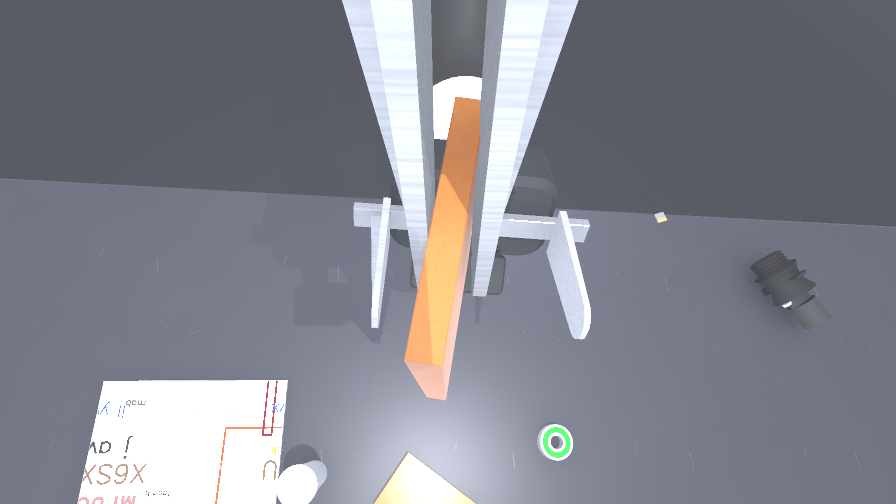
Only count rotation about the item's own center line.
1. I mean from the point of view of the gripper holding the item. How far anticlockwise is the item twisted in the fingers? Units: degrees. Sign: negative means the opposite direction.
-8
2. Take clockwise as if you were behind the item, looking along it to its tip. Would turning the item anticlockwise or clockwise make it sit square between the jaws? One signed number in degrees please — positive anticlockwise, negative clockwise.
8
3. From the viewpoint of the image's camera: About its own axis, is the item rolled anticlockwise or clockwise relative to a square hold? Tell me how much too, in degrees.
Clockwise, 8°
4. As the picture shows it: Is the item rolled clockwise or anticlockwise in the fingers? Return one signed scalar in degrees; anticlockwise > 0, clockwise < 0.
-8
